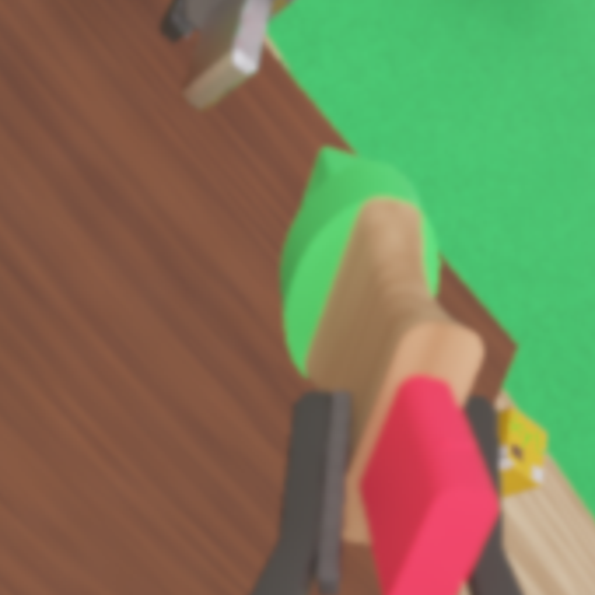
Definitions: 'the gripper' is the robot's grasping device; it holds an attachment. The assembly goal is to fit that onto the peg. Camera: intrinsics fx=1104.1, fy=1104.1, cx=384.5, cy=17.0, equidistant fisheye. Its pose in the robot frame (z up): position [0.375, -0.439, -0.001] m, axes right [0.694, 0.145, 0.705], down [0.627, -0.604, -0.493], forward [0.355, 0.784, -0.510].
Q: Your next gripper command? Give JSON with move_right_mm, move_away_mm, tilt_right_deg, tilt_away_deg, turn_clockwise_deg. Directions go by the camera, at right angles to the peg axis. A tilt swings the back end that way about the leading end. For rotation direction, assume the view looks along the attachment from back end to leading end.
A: {"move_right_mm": -19.7, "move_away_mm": -15.0, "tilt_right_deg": -7, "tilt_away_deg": 21, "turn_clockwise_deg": 27}
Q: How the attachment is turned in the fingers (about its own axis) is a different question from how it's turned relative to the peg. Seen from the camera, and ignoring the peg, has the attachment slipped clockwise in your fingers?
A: Yes
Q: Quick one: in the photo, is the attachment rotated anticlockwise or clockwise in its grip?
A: It's rotated clockwise in its grip.
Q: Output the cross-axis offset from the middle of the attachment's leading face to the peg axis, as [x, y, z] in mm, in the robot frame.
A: [-24.7, 0.2, 1.1]
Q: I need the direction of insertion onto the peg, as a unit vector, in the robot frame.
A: [0.00, 0.99, -0.16]
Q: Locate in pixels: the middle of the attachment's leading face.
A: (338, 216)
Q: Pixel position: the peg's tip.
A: (216, 86)
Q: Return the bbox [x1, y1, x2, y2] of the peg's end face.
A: [185, 60, 248, 112]
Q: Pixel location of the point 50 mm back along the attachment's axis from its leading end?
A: (394, 408)
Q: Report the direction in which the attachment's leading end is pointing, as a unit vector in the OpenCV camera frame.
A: [-0.15, -0.21, 0.97]
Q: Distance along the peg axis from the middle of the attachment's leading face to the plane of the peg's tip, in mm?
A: 5 mm
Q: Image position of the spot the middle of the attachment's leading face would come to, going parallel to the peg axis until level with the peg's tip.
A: (340, 195)
